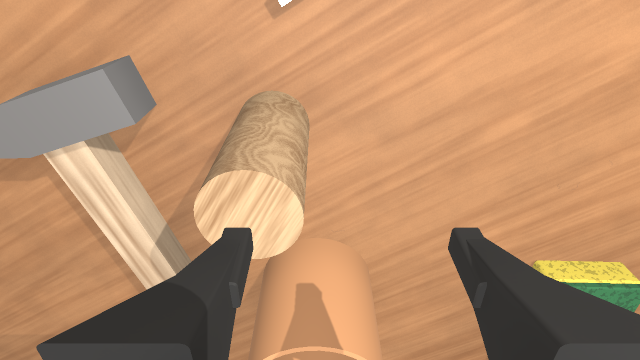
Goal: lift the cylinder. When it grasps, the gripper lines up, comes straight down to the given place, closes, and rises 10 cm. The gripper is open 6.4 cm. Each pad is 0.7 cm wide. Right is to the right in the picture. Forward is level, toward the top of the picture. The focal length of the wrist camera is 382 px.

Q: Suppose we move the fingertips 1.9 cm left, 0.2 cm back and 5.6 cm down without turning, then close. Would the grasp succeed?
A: No.
